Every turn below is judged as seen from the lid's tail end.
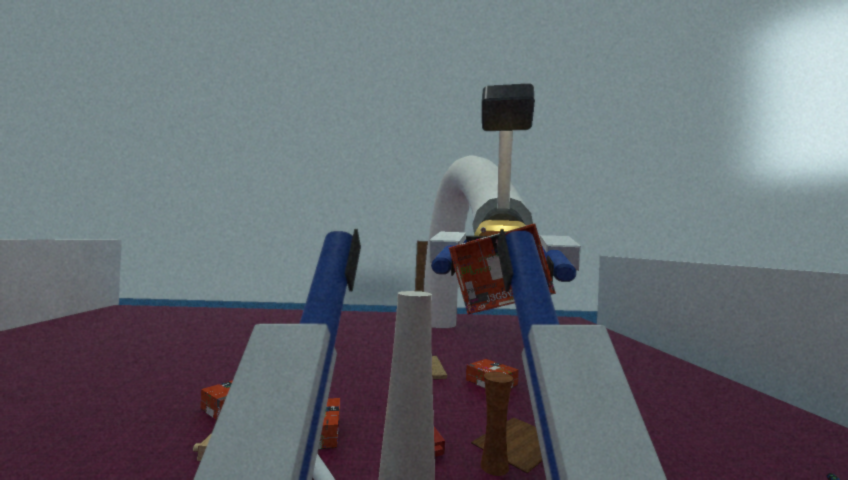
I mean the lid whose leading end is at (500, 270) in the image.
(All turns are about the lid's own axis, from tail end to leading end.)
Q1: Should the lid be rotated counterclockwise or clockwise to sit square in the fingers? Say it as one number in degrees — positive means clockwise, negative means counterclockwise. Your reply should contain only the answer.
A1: -18
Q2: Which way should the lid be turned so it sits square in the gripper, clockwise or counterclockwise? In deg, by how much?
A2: 18° counterclockwise
